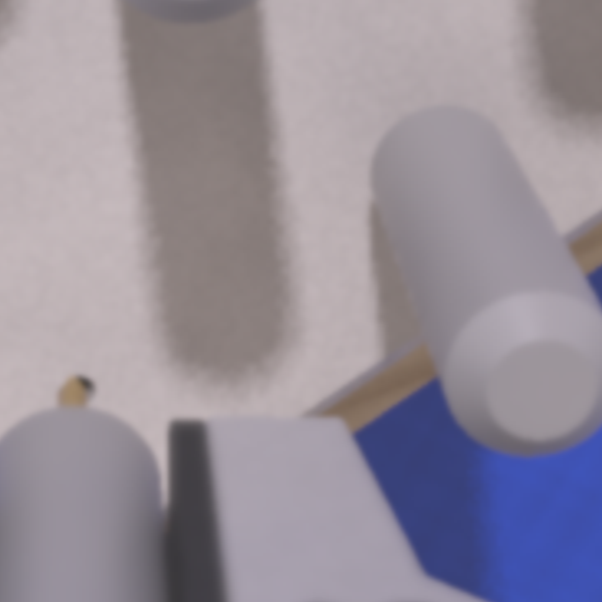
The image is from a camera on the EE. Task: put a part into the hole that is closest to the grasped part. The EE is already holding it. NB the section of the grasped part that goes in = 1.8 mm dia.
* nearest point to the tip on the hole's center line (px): [80, 561]
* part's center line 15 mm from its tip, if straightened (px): [71, 488]
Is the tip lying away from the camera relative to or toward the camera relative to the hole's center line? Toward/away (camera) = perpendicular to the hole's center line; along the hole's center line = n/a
toward
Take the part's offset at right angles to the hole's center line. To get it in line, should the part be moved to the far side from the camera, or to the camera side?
To the far side from the camera, 13.0 mm.
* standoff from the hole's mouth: 25.9 mm
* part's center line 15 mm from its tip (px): [72, 487]
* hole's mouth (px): [80, 391]
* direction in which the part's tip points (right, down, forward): [0.00, -0.33, 0.94]
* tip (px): [72, 377]
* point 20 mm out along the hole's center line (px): [80, 518]
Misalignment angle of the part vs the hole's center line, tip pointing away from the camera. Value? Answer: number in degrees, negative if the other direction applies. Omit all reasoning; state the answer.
0
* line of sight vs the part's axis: 24 deg
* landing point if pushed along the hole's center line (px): [73, 230]
